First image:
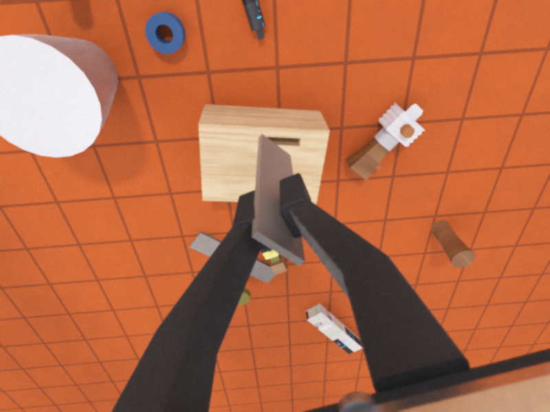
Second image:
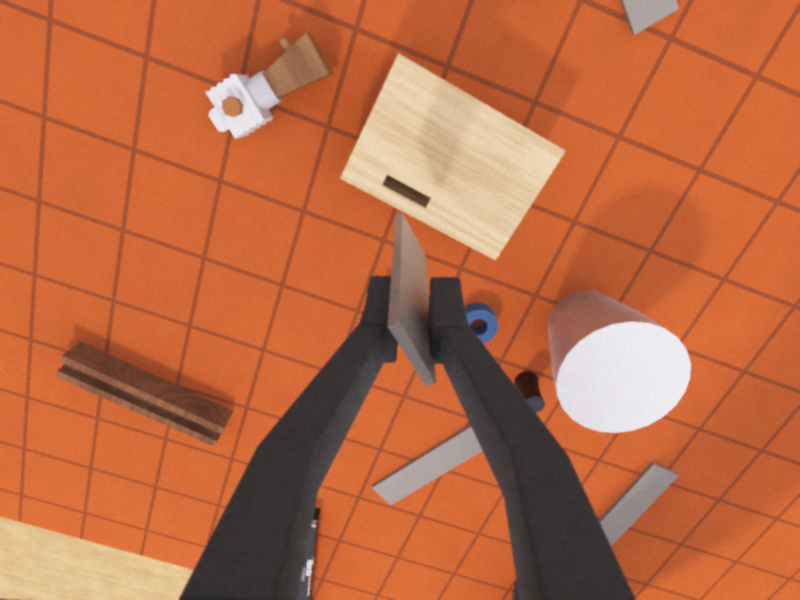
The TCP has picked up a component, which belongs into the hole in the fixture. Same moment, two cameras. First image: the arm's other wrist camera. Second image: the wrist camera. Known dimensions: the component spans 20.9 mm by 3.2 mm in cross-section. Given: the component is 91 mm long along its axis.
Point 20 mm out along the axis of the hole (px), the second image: (405, 200)
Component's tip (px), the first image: (274, 146)
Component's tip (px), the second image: (410, 235)
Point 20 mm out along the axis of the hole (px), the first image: (285, 155)

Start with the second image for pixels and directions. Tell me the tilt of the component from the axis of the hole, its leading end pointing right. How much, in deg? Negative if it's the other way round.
-1

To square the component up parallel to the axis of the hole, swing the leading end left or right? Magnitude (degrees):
1 degree right
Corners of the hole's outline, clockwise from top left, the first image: (265, 137), (300, 138), (299, 146), (265, 144)
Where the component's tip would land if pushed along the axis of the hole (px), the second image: (411, 217)
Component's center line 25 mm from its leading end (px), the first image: (275, 165)

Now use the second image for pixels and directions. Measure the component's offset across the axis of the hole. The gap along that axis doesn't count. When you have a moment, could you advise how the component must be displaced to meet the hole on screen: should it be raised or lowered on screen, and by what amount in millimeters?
Raised, 12.5 mm

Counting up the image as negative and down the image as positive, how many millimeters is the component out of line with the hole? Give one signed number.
+12.5 mm

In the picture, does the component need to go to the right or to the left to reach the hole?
It needs to go to the left.
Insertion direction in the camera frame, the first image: [-0.06, -0.57, 0.82]

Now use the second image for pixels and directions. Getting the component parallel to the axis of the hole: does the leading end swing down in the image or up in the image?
Down

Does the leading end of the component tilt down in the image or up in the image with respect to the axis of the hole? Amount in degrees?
3 degrees up
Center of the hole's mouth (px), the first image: (282, 141)
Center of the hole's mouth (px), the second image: (406, 191)
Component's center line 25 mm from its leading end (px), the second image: (410, 257)
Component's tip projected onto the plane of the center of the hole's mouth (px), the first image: (271, 126)

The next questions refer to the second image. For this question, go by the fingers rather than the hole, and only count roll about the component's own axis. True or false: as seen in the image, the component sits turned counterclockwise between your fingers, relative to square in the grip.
True

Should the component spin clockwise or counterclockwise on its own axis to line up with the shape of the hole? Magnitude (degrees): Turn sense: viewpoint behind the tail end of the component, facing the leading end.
34 degrees counterclockwise

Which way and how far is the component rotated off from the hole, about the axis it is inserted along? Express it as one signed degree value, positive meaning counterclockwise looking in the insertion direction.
-34°
